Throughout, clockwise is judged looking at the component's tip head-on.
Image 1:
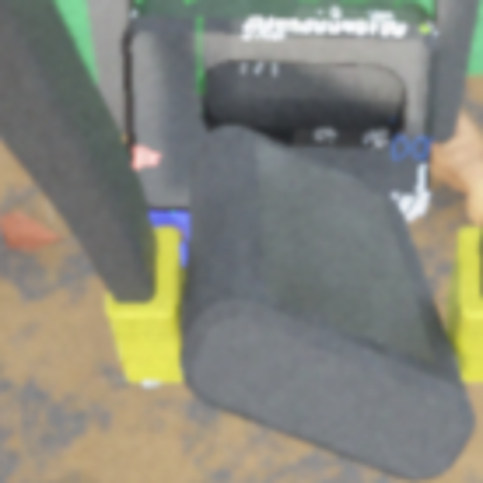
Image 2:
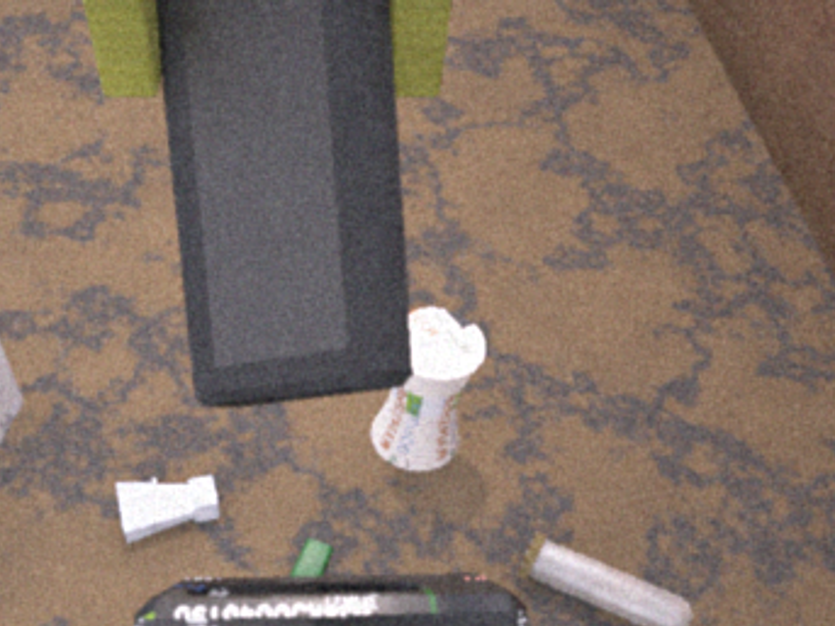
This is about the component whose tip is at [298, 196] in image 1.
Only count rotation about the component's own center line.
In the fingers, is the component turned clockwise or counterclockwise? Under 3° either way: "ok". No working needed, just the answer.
Counterclockwise
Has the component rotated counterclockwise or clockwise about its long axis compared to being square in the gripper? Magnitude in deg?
25° counterclockwise
